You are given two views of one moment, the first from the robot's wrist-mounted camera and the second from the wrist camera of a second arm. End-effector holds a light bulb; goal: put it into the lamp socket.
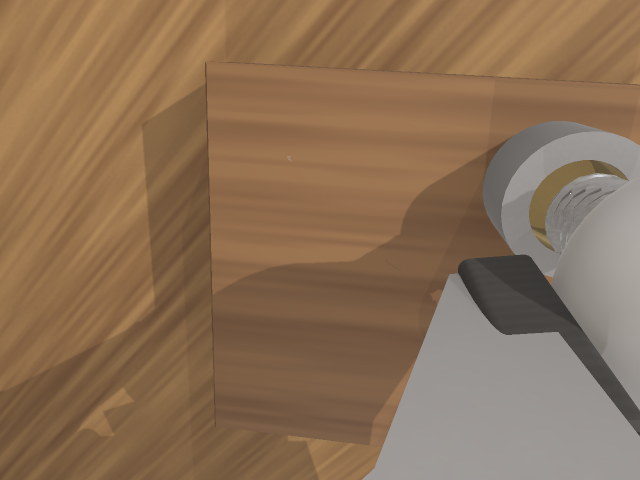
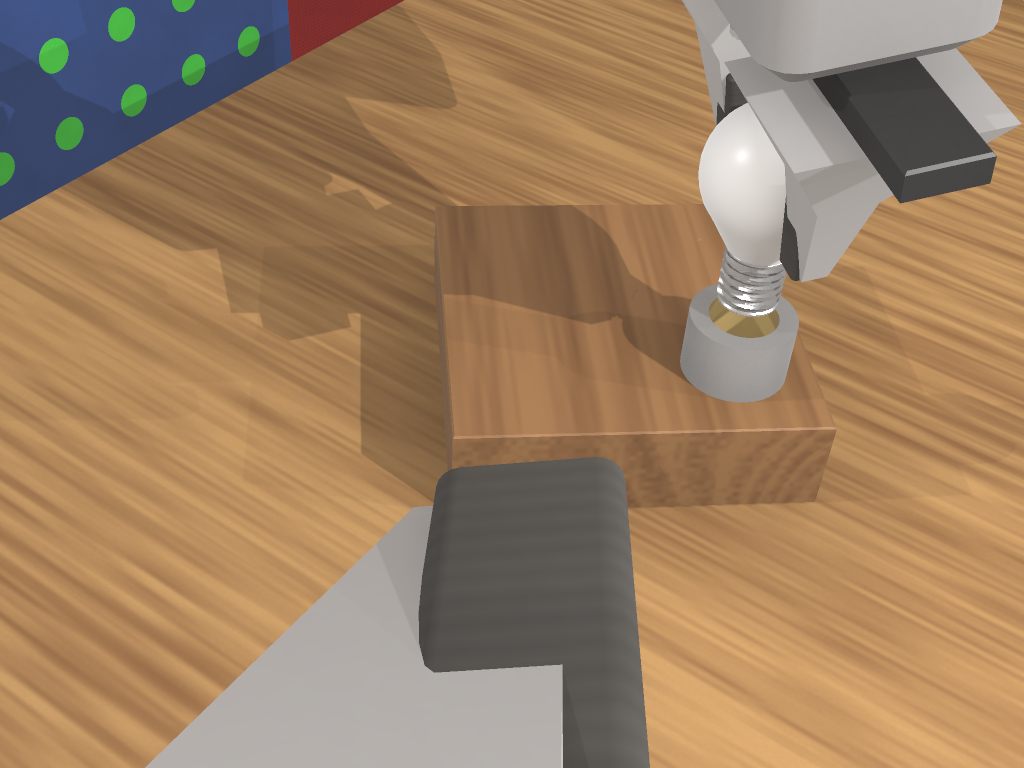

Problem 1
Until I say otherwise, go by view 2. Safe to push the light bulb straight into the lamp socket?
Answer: Yes. It's lined up and straight, so guide it straight in.
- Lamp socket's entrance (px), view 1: [580, 209]
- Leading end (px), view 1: [591, 218]
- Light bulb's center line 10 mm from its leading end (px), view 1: [623, 240]
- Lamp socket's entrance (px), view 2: [744, 315]
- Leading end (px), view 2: [747, 298]
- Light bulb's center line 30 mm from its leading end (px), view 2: [773, 181]
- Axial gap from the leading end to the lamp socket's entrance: 4.6 mm
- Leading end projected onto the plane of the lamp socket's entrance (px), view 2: [743, 314]
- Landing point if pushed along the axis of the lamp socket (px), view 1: [580, 209]
